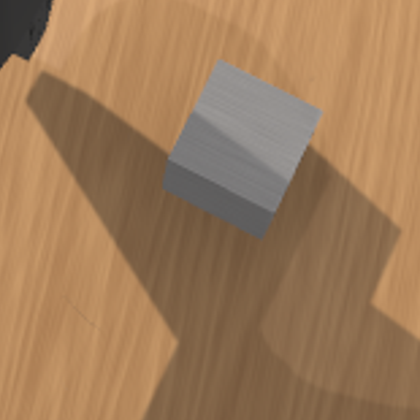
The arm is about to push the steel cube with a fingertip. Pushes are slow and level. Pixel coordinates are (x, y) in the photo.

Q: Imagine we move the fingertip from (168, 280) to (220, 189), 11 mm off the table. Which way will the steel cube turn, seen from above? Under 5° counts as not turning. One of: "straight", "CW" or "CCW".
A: straight
